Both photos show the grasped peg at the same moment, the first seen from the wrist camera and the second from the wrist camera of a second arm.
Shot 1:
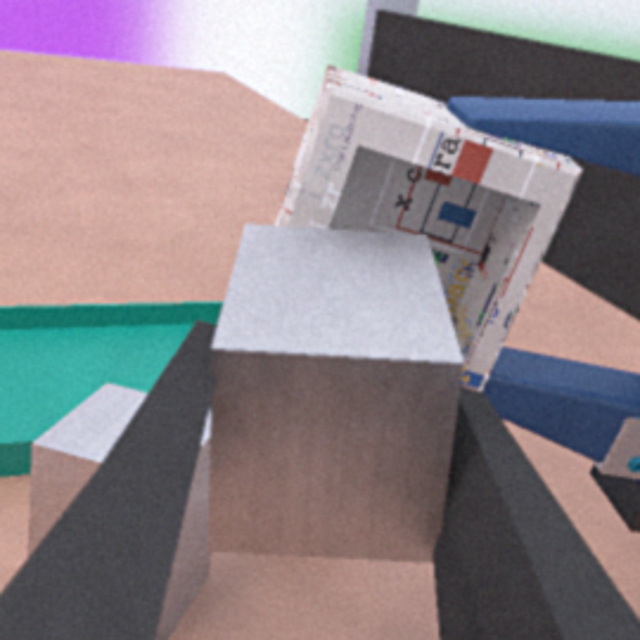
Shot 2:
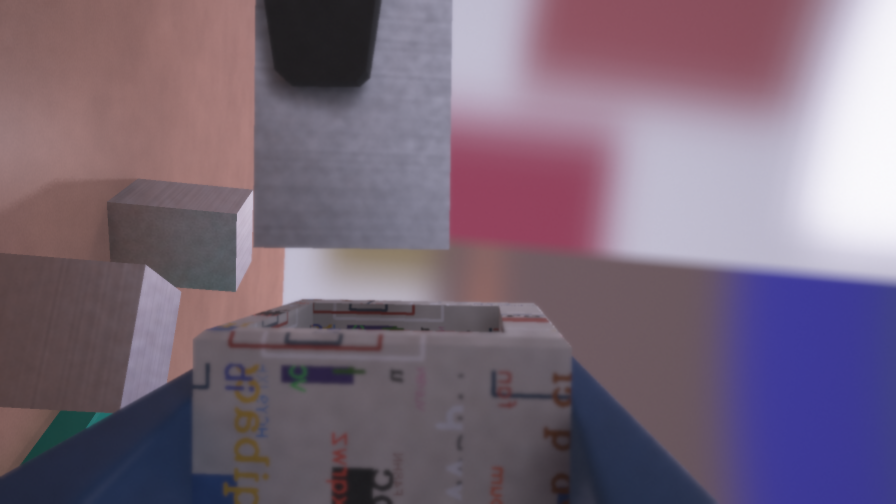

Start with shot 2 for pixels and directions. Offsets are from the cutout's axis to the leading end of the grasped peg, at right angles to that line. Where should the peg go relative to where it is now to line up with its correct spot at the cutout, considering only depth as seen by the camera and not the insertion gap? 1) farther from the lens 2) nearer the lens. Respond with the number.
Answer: 2
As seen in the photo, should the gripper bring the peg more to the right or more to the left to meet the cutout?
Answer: It should bring it more to the right.
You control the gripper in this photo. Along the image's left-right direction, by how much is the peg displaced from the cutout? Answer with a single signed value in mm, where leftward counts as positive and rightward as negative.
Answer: +8.3 mm
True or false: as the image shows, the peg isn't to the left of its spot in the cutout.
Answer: False
